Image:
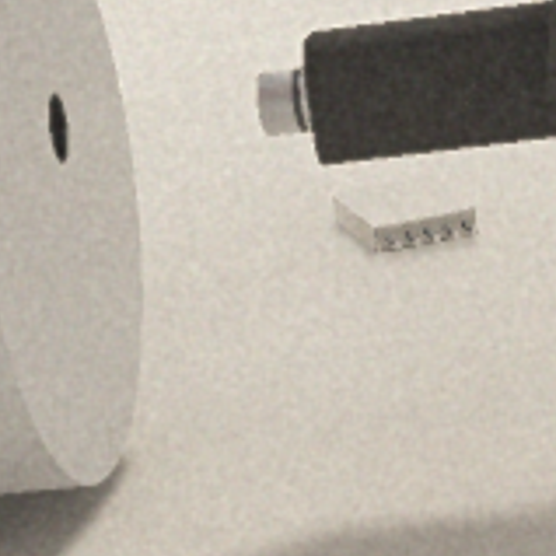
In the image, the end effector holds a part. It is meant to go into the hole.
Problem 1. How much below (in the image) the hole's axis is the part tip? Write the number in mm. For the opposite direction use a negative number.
0

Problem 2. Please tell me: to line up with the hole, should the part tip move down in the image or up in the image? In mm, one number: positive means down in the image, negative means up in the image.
0

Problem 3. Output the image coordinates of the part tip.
(263, 104)

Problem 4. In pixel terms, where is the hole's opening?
(58, 128)

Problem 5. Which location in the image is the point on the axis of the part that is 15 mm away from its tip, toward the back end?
(415, 85)

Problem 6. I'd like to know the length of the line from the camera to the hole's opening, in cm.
29.2 cm

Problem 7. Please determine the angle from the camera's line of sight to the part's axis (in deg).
78.7

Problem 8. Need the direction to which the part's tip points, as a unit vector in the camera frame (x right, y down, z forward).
[-0.97, 0.13, 0.21]

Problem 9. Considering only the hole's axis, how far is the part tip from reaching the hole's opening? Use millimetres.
21 mm

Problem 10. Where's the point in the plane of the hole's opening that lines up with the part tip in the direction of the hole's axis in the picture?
(59, 130)

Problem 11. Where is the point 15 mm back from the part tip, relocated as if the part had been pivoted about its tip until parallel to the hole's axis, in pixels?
(415, 85)
